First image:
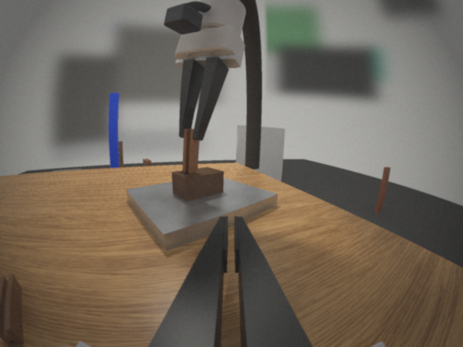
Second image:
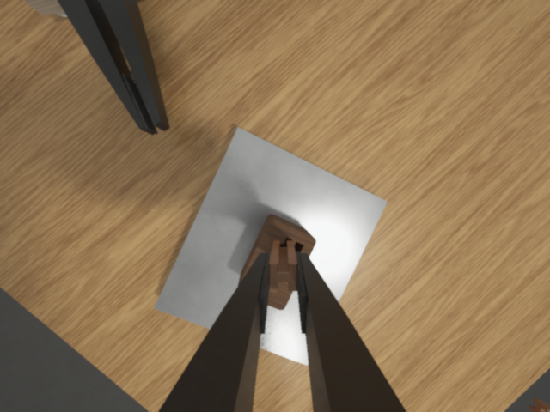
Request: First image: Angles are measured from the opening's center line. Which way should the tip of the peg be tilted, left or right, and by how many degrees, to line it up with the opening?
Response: Right, 3 degrees
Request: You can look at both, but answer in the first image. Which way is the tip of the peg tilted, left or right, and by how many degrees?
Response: Left, 3 degrees
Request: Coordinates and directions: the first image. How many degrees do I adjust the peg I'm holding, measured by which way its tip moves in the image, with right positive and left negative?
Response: 3°
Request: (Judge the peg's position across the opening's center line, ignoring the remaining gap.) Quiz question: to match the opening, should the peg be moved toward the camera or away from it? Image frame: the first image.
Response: Away from it
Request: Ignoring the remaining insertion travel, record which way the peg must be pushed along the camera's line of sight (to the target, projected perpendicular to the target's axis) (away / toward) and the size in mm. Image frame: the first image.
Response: Away, 3.7 mm
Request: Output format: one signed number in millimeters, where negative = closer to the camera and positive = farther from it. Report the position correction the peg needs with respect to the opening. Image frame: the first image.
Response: 3.7
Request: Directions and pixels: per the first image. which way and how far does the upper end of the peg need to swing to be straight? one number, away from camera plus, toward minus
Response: +6°
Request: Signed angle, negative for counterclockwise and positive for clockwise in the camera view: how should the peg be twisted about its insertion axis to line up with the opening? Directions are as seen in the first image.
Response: 25°
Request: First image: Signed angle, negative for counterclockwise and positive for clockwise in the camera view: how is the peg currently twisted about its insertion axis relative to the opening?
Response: -25°
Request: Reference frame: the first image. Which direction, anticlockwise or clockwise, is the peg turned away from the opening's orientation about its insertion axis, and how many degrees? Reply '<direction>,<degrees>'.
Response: anticlockwise,25
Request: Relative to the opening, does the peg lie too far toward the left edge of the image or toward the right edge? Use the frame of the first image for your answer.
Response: It lies too far toward the right edge.
